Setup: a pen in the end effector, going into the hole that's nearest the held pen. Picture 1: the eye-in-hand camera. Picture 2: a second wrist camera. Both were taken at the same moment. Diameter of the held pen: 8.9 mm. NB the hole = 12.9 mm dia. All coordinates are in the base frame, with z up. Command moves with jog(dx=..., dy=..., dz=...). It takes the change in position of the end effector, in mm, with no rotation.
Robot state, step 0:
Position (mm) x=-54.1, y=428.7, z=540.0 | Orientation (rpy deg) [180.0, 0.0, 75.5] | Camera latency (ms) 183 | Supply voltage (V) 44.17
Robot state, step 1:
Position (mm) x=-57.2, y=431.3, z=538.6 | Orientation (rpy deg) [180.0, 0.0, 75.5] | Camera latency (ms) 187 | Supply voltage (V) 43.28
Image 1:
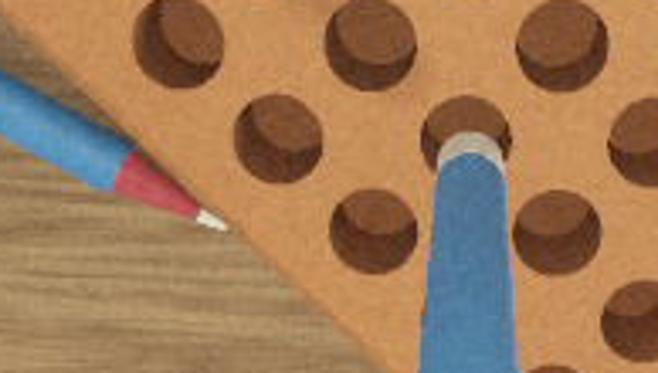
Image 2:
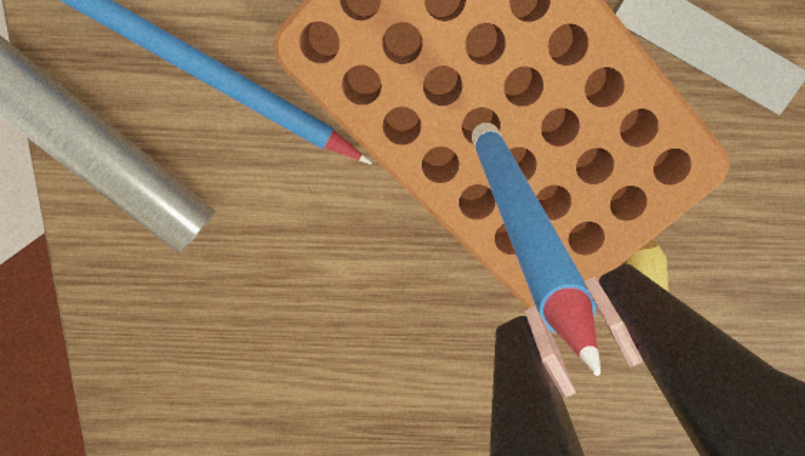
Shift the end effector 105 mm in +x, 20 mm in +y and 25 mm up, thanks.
jog(dx=105.0, dy=20.0, dz=25.0)
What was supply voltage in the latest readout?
43.28 V
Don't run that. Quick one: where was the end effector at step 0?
x=-54.1, y=428.7, z=540.0
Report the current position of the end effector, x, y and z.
x=-57.2, y=431.3, z=538.6
